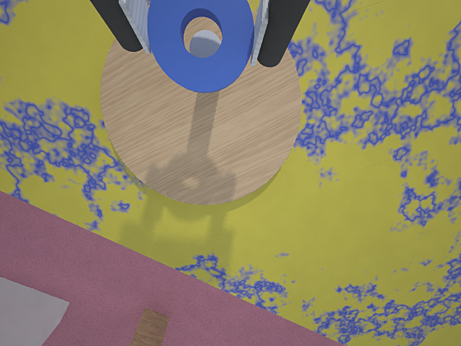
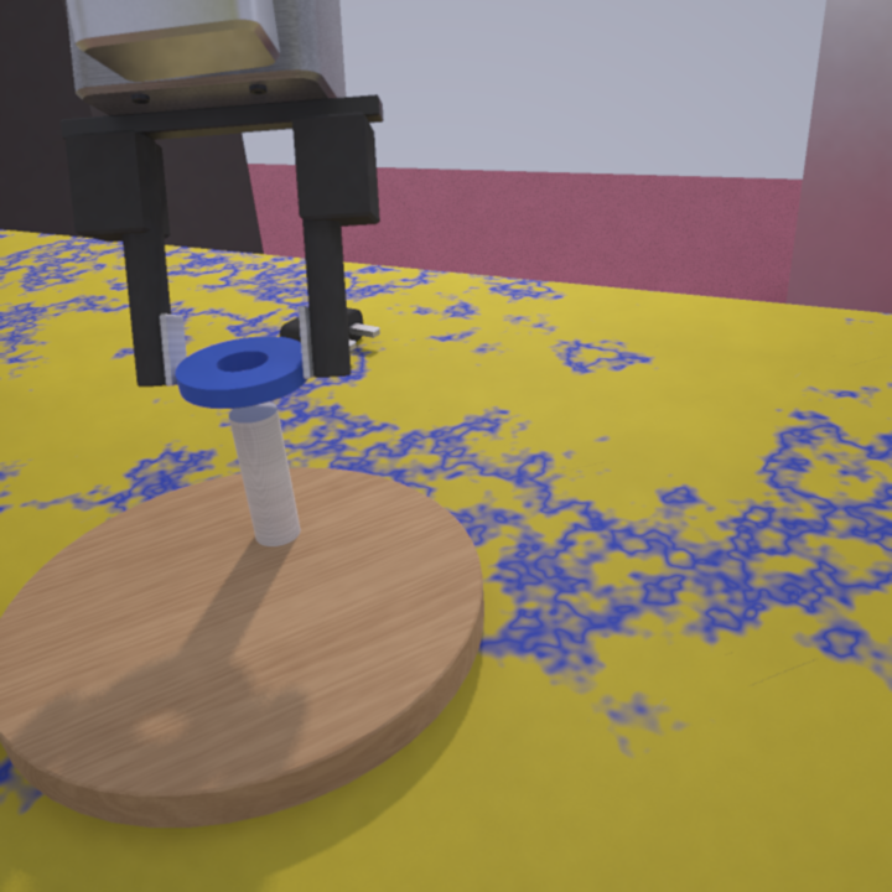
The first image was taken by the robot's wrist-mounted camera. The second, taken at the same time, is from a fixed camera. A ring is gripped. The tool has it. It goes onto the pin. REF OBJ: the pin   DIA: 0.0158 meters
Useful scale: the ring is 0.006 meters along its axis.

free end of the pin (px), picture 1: (205, 49)
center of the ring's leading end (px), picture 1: (203, 40)
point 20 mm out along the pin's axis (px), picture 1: (200, 31)
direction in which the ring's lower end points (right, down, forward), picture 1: [-0.03, -0.30, 0.95]
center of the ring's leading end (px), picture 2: (246, 379)
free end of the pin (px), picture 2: (253, 412)
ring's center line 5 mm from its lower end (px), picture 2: (243, 365)
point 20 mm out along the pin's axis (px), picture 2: (241, 355)
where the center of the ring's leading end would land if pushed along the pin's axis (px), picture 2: (252, 412)
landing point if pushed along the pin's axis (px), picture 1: (205, 49)

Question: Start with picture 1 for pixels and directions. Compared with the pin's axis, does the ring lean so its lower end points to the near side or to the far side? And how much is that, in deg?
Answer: far side, 0.3°

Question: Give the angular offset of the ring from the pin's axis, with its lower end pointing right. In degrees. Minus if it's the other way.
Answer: 0.0
